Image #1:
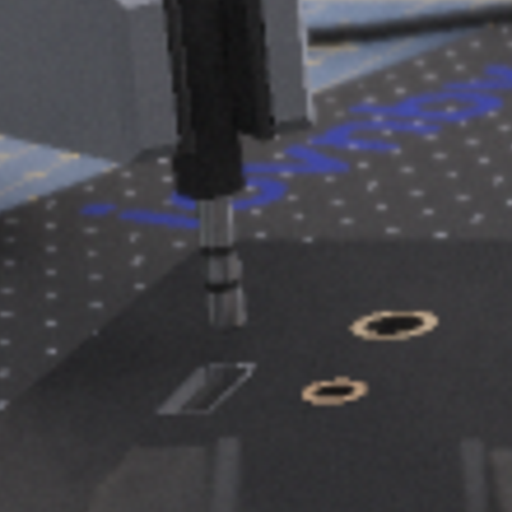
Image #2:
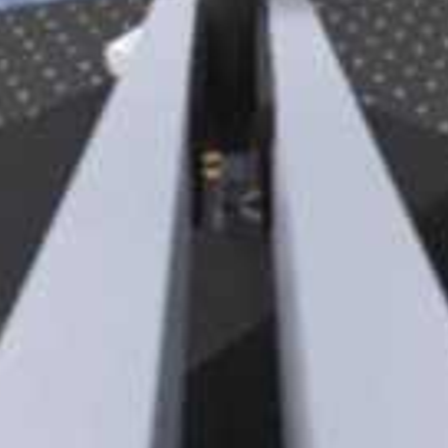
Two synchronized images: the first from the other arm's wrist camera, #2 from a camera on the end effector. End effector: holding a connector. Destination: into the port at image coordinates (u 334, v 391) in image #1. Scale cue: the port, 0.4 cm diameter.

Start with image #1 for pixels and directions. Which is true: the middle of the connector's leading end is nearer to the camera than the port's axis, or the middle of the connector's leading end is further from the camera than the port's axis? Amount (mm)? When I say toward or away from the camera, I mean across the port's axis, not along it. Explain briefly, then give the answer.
Image #1: bottom at [229, 327], port at [334, 391]
Image #2: bottom at [228, 229], port at [216, 165]
Let g be the gap along the axis, d the offset away from image #1's camera, and s the offset to the right in image #1
s ≈ -9.2 mm
In image #1 it looks 7.3 mm out along the axis: 0.94 g + 0.34 d + 0.01 s = 7.3
In image #2 it looks -9.0 mm out along the axis: 0.85 g - 0.48 d + 0.2 s = -9.0
Solving: g = 1.5 mm, d = 17.6 mm
Answer: 17.6 mm further
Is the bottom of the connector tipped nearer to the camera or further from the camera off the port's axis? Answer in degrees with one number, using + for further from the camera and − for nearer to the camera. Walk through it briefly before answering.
Bottom at [229, 327]
30 mm back along its center line: [189, 24]
If it were straight, that would be at [193, 23]
The difference has a component of 0.0 px further from the camera
At about 2.11 px/mm, that's 0.0 / 2.11 = 0.0 mm
Its back end leans asin(0.0 / 30) = 0° that way
Answer: 0
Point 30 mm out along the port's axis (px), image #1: [300, 69]
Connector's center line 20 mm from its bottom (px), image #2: [230, 105]
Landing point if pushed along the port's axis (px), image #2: [228, 238]
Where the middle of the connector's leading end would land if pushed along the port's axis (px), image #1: [230, 342]
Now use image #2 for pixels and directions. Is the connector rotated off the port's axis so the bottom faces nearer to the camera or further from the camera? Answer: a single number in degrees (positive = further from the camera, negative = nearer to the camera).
0
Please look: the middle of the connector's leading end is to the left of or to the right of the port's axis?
Right
